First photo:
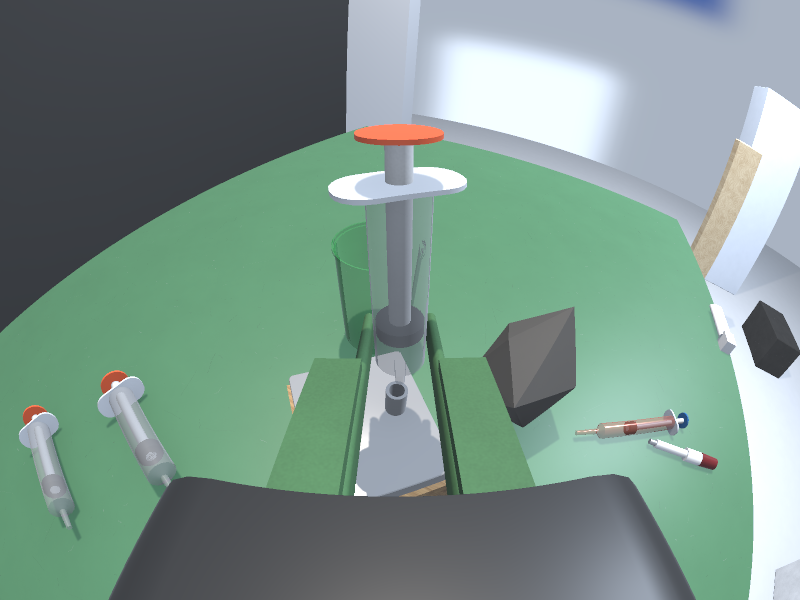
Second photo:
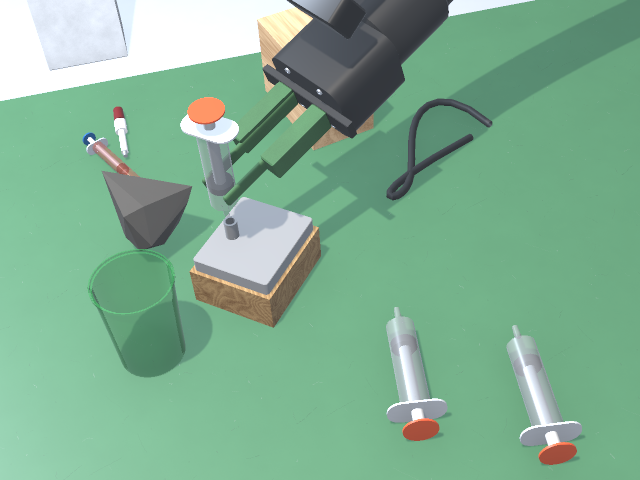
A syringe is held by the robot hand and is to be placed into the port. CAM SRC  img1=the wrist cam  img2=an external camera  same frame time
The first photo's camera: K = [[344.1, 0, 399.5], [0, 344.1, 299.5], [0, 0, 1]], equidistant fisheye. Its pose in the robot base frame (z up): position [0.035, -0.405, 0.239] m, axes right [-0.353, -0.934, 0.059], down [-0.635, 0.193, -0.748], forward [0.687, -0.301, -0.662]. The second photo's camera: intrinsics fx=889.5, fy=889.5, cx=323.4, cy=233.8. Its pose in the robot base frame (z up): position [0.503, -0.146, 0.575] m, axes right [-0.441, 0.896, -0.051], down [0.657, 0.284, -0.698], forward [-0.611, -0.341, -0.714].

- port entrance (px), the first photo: [396, 390]
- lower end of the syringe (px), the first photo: [400, 381]
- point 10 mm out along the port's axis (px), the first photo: [398, 377]
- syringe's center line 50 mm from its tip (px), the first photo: [399, 293]
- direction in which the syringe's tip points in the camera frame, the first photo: [0.00, 0.78, 0.62]
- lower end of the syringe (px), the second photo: [227, 215]
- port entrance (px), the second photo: [230, 221]
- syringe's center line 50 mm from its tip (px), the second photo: [217, 169]
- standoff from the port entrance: 6 mm
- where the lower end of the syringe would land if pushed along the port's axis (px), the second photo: [228, 220]
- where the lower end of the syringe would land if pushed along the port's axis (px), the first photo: [399, 388]
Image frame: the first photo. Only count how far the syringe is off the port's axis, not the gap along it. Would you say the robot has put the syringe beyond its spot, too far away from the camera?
Yes
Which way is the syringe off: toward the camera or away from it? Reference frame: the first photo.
Away from the camera, 1 mm.
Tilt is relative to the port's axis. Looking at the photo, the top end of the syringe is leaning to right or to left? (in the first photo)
left
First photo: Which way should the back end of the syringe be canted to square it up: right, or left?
It should be canted right.
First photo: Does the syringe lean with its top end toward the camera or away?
away
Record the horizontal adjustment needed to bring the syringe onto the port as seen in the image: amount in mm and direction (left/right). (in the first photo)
1 mm left
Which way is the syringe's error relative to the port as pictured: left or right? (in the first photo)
Right
